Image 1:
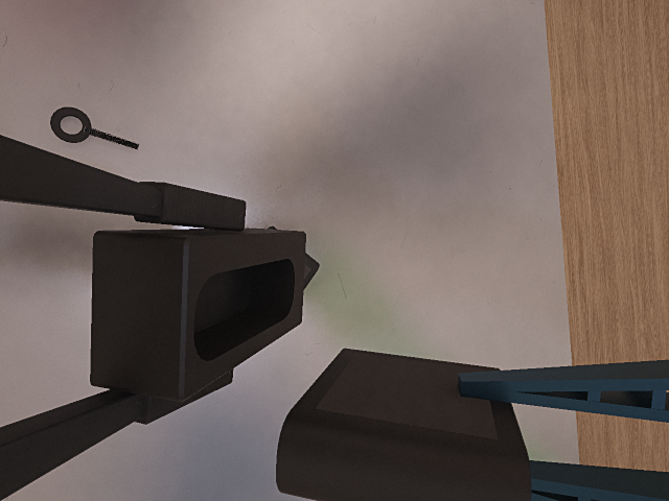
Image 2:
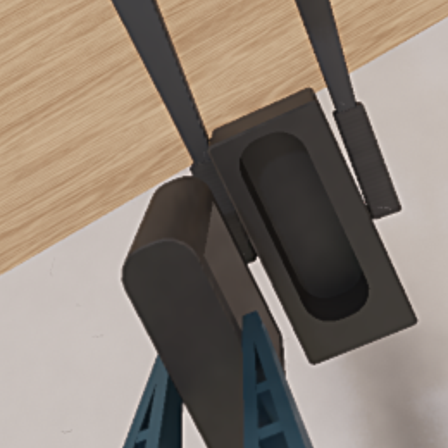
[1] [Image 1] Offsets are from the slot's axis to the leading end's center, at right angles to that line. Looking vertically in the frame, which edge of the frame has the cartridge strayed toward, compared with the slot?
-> The bottom edge
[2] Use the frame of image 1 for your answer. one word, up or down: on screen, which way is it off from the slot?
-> down
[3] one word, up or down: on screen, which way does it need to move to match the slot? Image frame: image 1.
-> up
